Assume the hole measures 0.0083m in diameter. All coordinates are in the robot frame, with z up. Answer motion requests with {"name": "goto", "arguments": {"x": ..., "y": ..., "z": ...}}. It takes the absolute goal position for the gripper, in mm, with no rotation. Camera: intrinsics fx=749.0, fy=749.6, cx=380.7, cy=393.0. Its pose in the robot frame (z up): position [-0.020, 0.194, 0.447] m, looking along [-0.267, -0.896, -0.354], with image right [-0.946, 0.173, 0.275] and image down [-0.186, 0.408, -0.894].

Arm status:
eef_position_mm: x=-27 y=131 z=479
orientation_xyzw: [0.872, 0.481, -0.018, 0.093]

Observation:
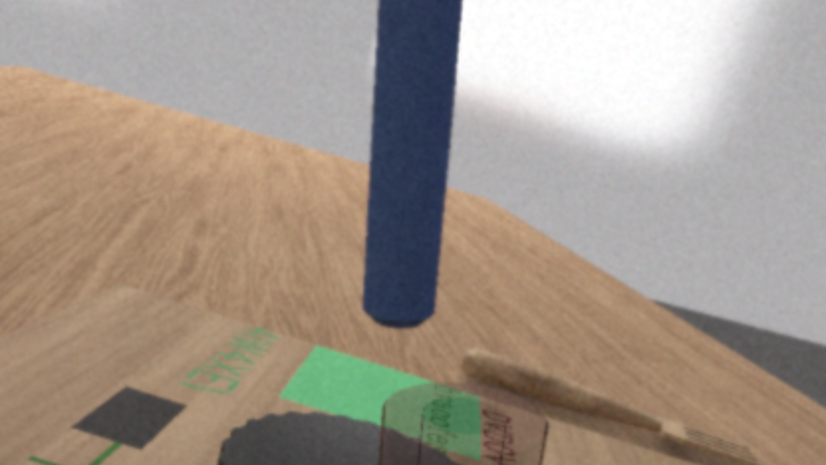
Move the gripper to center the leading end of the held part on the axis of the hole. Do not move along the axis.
{"name": "goto", "arguments": {"x": -34, "y": 131, "z": 481}}
